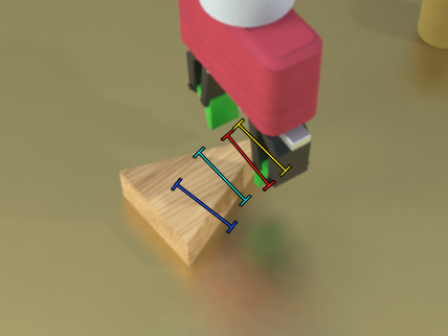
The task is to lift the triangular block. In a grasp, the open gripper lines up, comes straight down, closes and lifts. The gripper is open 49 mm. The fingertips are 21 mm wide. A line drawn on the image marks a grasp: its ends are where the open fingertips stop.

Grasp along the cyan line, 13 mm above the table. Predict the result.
It's held firmly, and lifts cleanly.
